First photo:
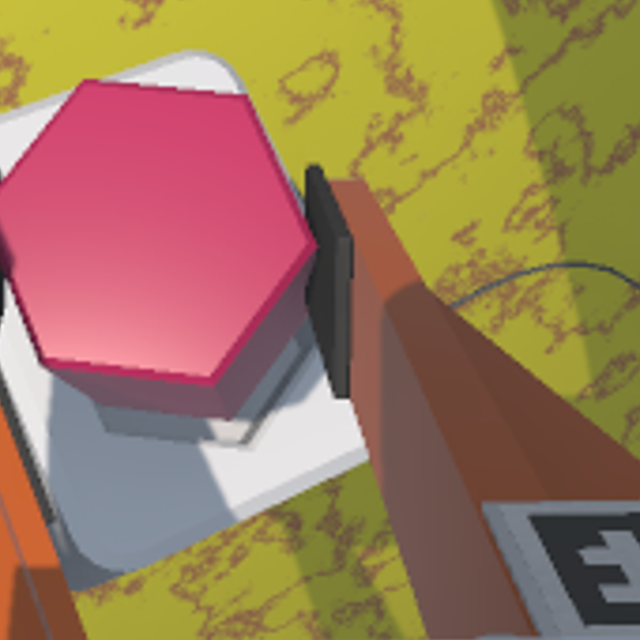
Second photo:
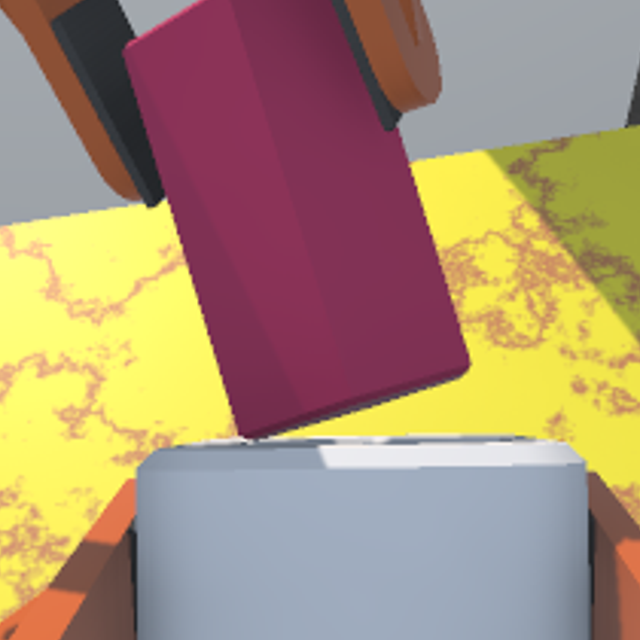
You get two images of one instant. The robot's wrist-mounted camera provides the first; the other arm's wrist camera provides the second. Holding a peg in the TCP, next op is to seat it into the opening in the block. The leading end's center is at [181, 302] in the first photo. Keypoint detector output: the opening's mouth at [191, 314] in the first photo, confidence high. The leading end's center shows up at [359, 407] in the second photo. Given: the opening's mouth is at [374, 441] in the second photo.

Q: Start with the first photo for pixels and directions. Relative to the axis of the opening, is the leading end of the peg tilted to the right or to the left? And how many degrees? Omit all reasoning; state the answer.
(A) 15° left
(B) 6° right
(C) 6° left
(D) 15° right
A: D
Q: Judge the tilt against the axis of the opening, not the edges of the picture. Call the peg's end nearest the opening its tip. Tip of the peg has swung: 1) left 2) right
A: 2
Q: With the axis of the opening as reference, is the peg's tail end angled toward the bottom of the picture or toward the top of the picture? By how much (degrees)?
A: 5° down
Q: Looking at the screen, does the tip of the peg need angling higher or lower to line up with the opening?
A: Lower
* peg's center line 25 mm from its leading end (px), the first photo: [168, 275]
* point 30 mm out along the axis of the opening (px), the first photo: [235, 264]
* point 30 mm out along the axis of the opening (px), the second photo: [371, 237]
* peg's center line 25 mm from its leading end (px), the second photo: [310, 247]
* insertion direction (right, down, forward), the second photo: [0.02, 1.00, -0.01]
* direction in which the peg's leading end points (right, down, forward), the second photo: [0.29, 0.96, -0.04]
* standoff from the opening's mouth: 4.9 mm
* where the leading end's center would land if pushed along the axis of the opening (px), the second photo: [360, 441]
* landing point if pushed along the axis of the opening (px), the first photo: [174, 310]
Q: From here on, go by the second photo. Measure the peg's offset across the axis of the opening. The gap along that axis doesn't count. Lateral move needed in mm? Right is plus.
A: 2.1 mm
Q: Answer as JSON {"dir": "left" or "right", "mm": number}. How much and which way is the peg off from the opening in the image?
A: {"dir": "left", "mm": 2.1}
